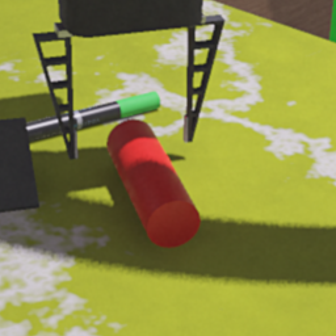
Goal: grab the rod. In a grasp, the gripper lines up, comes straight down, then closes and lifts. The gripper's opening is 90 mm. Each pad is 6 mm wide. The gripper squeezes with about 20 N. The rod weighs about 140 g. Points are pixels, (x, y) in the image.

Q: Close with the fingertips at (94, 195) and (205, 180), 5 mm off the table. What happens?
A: It's held firmly, and lifts cleanly.
